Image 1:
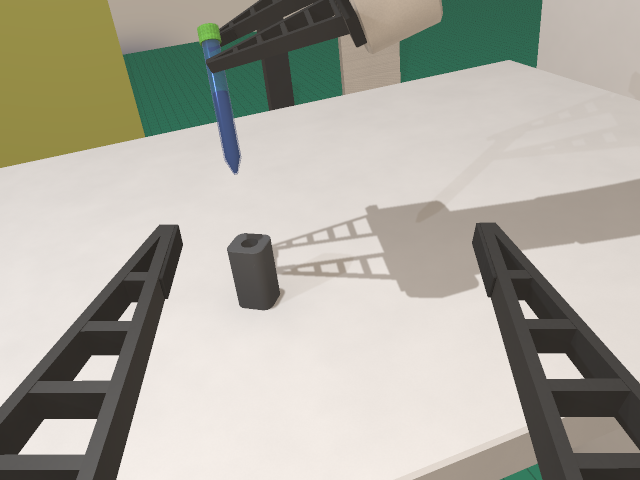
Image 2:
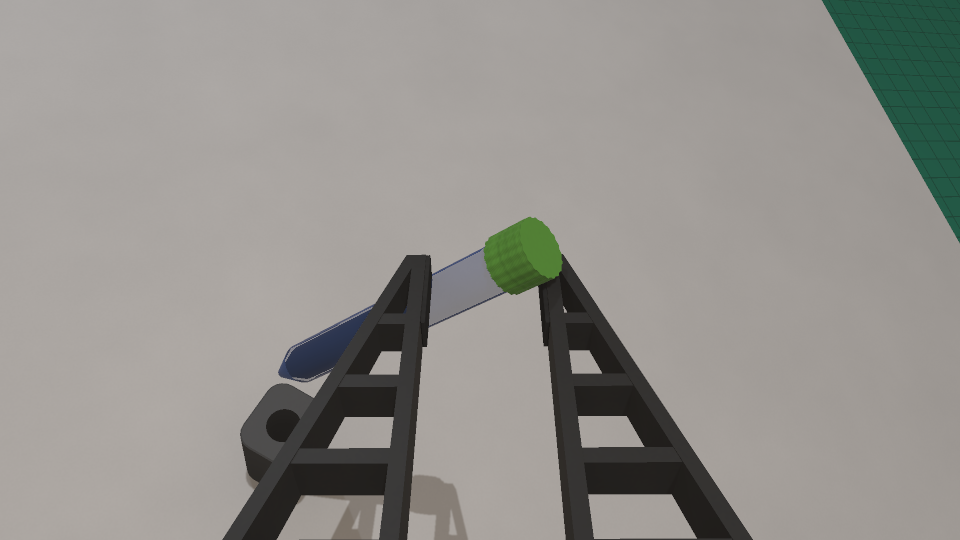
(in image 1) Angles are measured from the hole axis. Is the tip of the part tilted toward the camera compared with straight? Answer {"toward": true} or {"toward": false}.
{"toward": true}

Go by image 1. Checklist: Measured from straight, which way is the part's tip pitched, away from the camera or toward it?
The tip is pitched 33° toward the camera.

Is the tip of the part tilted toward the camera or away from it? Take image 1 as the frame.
toward
